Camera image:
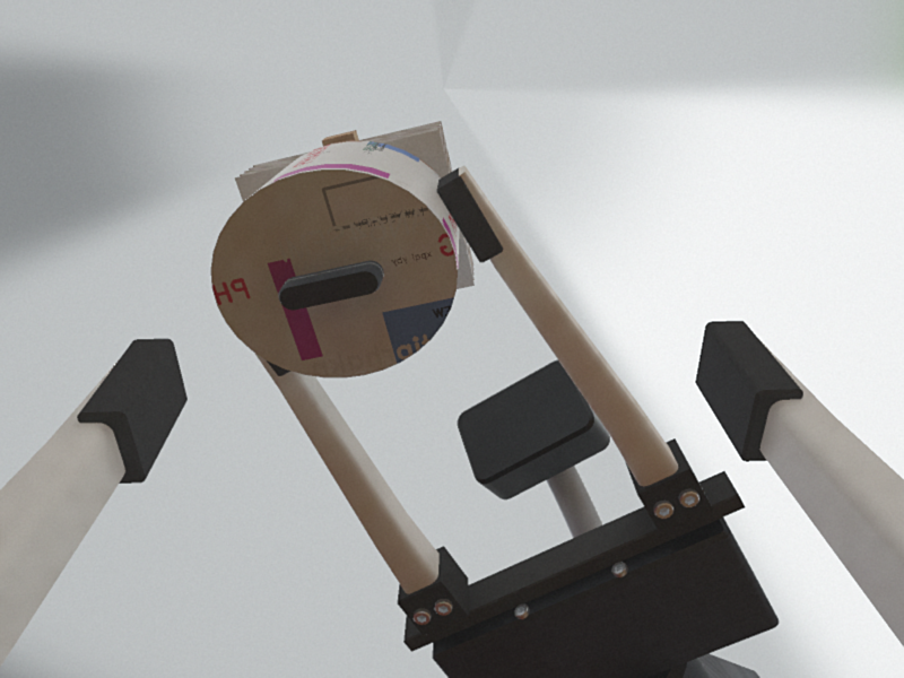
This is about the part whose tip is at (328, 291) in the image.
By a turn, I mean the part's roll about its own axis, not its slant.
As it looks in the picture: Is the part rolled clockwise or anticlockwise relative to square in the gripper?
Clockwise

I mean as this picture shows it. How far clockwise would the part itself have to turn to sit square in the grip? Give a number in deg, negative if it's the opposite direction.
-18
